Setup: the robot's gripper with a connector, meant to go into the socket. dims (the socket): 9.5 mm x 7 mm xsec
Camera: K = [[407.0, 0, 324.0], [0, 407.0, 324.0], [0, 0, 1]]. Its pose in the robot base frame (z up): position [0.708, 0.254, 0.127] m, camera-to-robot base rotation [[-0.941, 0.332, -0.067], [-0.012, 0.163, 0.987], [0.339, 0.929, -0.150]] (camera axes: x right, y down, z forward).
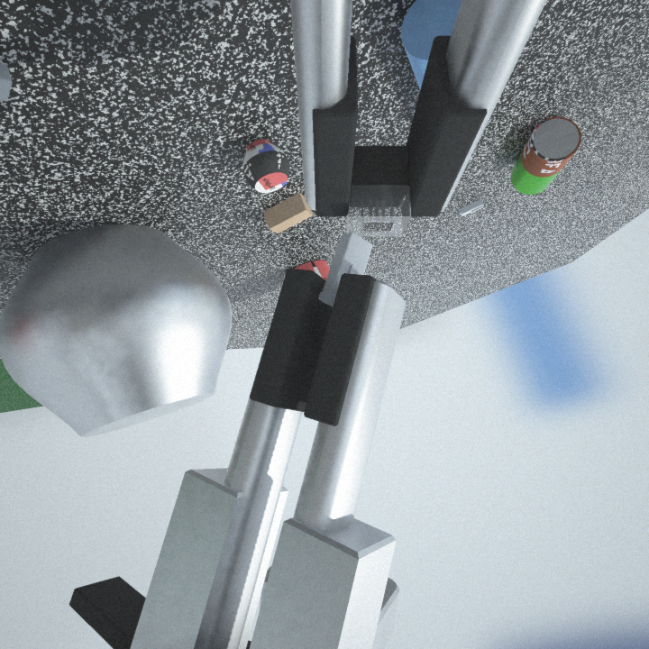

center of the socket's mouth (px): [377, 227]
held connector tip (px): [356, 240]
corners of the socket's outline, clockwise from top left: [363, 222], [393, 222], [390, 231], [361, 231]
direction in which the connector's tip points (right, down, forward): [0.30, -0.92, 0.24]
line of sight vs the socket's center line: 67.3 deg
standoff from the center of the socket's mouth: 4.3 mm
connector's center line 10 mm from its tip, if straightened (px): [357, 270]
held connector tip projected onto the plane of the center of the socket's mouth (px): [356, 227]
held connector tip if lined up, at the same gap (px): [377, 239]
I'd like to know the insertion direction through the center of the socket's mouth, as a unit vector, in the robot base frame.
[-0.34, 0.00, -0.94]
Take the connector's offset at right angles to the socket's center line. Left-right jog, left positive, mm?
-6.6 mm
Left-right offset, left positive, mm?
6.6 mm
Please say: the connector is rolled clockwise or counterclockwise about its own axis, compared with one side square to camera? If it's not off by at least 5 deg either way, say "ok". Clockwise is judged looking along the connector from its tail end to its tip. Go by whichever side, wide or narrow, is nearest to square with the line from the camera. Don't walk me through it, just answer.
clockwise
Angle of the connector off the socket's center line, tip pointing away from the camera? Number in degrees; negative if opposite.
7.2
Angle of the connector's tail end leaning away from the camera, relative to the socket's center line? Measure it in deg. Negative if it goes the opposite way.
-7.2
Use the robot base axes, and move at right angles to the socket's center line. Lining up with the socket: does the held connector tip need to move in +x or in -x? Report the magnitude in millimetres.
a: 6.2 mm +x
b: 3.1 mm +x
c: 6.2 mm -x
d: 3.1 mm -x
c
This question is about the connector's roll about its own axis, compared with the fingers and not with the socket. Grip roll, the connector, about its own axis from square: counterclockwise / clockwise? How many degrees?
29.3 deg counterclockwise
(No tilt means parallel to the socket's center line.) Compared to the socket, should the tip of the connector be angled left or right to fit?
Left.
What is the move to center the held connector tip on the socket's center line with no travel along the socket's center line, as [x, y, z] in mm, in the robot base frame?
[-6.2, -0.4, 2.2]
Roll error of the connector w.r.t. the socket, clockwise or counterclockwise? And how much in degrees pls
31.6 deg clockwise
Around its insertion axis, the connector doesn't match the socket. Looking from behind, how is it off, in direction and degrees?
Clockwise by 31.6°
